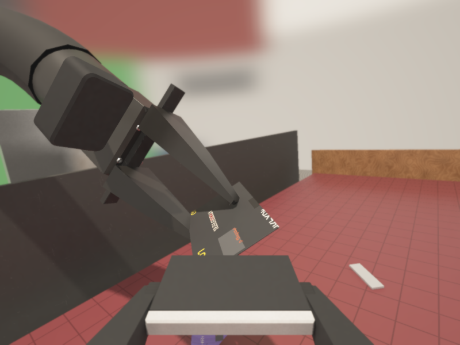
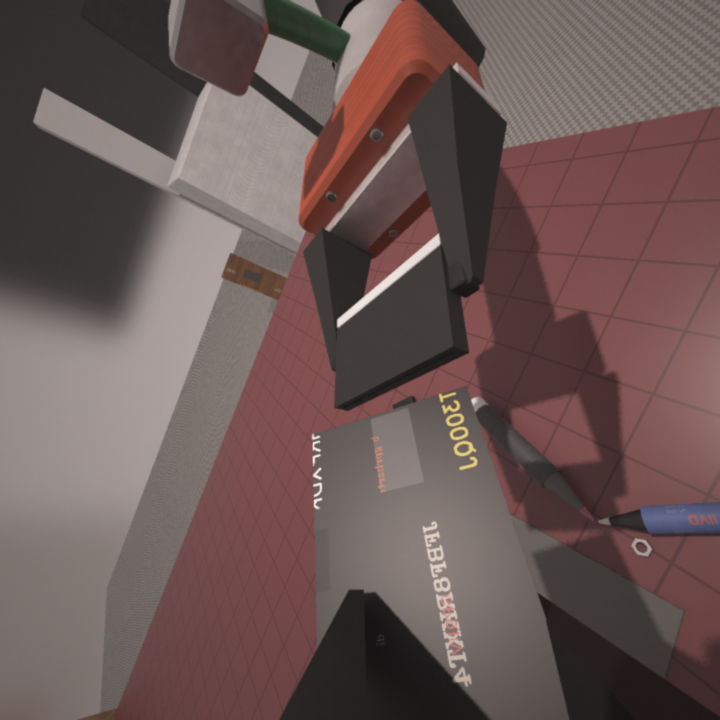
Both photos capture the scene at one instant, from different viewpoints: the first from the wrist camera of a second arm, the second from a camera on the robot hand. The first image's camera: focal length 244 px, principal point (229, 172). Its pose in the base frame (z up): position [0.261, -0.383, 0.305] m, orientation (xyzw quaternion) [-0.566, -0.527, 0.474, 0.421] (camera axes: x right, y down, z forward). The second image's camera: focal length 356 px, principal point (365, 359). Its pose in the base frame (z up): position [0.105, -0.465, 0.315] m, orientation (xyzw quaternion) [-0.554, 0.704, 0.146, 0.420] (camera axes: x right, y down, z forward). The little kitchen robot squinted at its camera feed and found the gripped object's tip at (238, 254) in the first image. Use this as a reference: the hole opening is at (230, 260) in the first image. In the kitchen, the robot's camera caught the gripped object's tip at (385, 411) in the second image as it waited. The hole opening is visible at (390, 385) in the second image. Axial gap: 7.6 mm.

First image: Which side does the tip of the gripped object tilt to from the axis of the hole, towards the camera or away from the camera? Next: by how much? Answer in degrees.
Away, 2 deg
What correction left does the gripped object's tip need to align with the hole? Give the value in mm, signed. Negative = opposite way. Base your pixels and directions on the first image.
+4.4
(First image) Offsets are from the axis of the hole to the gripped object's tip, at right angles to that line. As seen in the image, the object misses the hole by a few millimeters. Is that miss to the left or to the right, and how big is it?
To the right, 4.4 mm
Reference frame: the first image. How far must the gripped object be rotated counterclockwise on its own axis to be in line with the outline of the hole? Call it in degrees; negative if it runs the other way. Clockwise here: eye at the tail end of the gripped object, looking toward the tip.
+31
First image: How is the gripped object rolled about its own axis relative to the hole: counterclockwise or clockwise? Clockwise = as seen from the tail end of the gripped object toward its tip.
Clockwise
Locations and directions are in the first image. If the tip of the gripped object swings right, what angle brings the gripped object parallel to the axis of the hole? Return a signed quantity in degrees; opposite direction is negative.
-13
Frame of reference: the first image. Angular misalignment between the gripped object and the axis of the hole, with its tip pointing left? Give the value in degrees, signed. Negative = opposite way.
-13
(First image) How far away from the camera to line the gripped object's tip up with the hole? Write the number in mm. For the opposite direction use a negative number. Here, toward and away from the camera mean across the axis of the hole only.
-1.5
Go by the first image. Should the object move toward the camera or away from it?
toward
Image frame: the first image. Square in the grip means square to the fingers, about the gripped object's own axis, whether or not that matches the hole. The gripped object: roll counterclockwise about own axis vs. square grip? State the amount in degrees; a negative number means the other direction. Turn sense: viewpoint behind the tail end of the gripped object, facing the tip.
+25
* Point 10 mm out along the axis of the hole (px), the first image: (230, 250)
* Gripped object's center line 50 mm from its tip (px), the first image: (221, 215)
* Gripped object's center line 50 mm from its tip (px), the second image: (415, 593)
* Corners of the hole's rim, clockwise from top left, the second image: (344, 406), (450, 353), (453, 355), (347, 407)
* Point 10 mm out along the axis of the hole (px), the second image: (391, 414)
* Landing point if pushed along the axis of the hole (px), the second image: (384, 390)
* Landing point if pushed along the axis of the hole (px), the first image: (238, 263)
